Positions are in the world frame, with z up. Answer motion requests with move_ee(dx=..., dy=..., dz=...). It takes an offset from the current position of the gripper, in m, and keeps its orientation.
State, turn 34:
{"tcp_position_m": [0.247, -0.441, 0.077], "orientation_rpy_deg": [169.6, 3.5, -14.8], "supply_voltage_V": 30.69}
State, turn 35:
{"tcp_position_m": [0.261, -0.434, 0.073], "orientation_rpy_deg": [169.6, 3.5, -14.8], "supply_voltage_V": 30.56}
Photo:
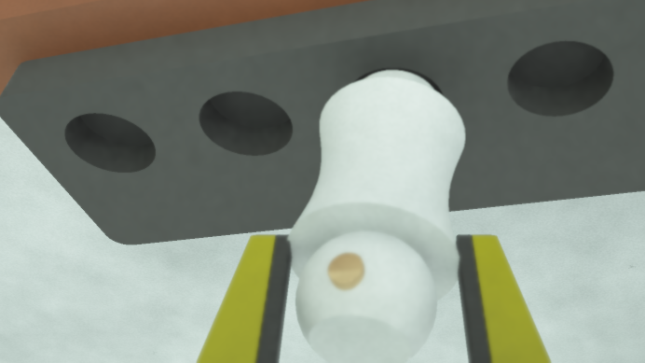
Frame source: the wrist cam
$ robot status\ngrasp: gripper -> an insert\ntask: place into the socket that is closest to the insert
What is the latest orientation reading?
[169.6, 3.5, -14.8]

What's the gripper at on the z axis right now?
0.073 m

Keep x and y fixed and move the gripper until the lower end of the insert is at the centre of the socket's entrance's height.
move_ee(dx=0.000, dy=0.000, dz=-0.006)

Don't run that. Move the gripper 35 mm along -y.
move_ee(dx=0.000, dy=-0.035, dz=0.000)

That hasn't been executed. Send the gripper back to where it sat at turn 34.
move_ee(dx=-0.014, dy=-0.007, dz=0.004)
